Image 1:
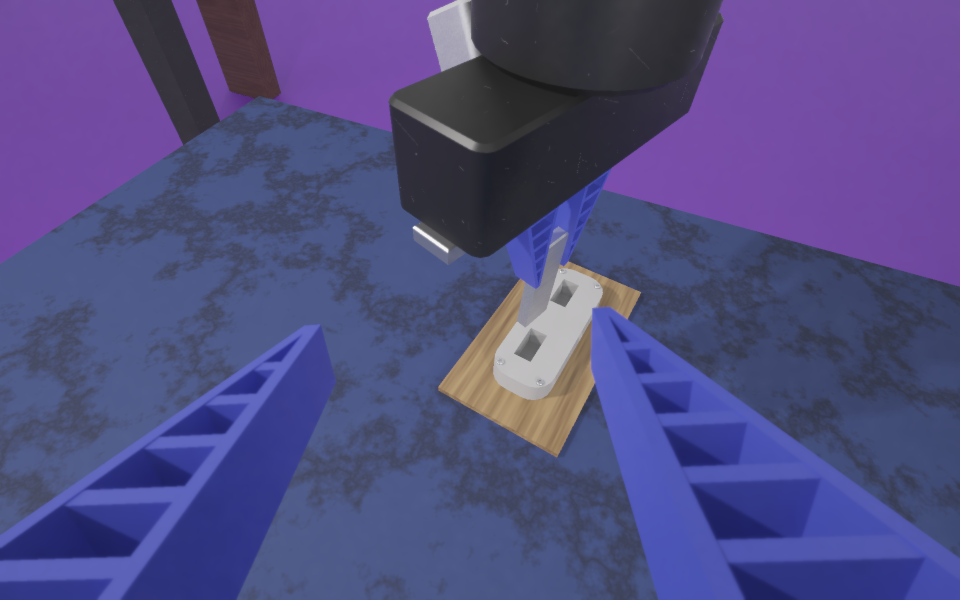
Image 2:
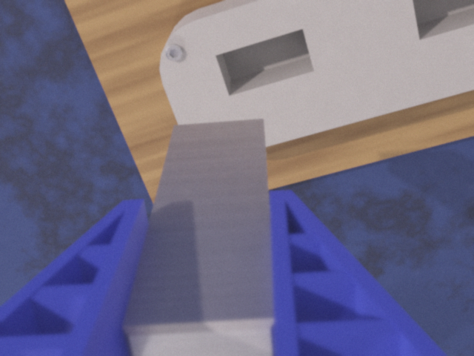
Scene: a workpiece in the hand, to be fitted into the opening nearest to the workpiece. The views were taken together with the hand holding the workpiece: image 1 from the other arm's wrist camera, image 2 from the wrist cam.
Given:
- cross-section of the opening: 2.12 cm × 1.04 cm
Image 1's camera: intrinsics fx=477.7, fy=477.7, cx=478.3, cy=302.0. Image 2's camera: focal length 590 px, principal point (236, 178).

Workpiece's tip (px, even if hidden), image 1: (531, 316)
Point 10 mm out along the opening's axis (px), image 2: (265, 76)
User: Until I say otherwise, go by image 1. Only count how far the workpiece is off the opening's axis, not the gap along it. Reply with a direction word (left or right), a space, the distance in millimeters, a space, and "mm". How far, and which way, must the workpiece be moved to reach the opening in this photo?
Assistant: right 2.6 mm
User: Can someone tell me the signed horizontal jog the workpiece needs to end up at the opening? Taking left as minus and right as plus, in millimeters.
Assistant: +2.6 mm
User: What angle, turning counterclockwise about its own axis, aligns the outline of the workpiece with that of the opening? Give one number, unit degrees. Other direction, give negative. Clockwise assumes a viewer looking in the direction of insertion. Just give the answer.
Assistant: 13
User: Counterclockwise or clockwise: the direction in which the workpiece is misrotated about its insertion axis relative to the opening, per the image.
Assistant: clockwise
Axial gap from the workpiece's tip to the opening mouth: 35.6 mm
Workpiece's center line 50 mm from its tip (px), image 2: (203, 327)
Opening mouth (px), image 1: (530, 344)
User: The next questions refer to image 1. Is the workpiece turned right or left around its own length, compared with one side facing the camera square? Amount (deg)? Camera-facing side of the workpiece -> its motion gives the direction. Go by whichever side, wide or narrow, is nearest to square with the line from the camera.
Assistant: Left, 28 deg
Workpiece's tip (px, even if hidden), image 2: (220, 134)
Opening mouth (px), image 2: (264, 63)
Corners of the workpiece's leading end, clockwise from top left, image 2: (178, 126), (260, 120), (261, 141), (181, 147)
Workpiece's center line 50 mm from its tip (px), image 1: (550, 242)
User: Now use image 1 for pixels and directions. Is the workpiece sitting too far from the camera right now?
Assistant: No
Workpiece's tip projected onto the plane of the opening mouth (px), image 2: (228, 75)
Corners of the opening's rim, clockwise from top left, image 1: (531, 327), (547, 335), (530, 362), (513, 353)
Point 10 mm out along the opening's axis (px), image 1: (532, 333)
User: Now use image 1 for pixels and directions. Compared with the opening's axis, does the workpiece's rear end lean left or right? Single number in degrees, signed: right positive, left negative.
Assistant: 2
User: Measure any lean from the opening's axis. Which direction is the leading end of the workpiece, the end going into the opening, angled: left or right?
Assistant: left
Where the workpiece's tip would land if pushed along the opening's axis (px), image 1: (523, 356)
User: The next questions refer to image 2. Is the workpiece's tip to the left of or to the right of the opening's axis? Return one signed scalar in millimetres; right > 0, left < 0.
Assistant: -8.6
